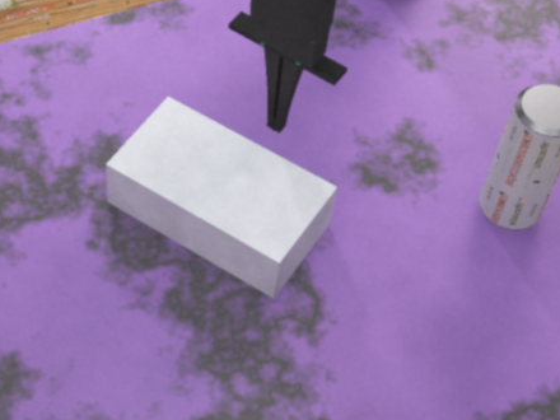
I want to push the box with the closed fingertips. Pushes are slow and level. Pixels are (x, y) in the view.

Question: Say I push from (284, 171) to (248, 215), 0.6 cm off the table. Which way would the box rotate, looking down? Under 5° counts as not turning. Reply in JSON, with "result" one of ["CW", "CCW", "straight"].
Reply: {"result": "CW"}
